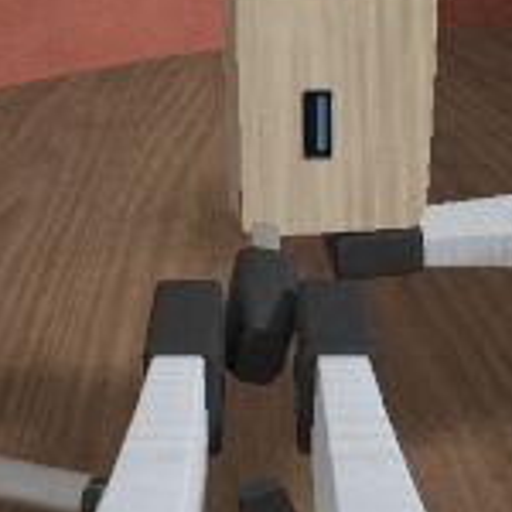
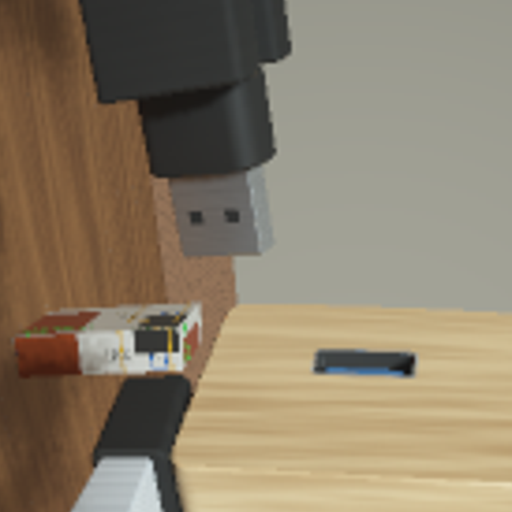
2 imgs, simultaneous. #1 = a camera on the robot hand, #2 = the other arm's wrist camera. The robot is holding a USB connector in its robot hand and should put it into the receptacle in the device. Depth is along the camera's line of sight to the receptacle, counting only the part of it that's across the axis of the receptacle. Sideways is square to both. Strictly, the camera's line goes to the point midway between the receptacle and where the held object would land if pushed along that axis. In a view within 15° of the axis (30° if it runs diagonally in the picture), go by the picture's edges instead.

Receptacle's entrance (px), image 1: (317, 125)
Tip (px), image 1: (259, 253)
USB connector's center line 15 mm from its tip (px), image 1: (259, 300)
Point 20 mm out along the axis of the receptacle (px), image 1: (348, 157)
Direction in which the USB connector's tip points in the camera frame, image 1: [0.02, -0.65, 0.76]
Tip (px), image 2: (228, 251)
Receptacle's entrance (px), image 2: (364, 362)
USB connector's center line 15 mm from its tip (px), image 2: (209, 144)
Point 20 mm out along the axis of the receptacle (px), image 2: (361, 222)
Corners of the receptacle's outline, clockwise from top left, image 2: (319, 350), (415, 354), (412, 376), (313, 372)
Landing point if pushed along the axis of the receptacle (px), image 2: (235, 308)
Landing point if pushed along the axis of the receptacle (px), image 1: (250, 233)
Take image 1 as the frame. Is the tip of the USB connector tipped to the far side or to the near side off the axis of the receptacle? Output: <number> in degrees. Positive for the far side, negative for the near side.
-0.3
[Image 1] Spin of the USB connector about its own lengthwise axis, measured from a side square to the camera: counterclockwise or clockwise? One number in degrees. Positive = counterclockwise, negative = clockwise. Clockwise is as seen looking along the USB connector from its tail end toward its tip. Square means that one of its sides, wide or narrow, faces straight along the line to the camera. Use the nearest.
-11.0
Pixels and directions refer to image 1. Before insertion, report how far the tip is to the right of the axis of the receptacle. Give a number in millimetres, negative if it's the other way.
-20
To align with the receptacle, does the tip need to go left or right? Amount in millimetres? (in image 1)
Right, 20 mm
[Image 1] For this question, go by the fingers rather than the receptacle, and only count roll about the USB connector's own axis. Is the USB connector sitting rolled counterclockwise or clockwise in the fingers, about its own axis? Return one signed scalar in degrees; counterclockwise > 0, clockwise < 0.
-11.0
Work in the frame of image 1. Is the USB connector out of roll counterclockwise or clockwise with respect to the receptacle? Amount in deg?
Clockwise, 11.0 degrees
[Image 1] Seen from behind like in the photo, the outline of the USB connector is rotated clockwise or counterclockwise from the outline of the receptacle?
clockwise
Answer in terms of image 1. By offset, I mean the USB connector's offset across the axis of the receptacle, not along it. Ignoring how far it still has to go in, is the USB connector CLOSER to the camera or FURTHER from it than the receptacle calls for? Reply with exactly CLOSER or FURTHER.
FURTHER
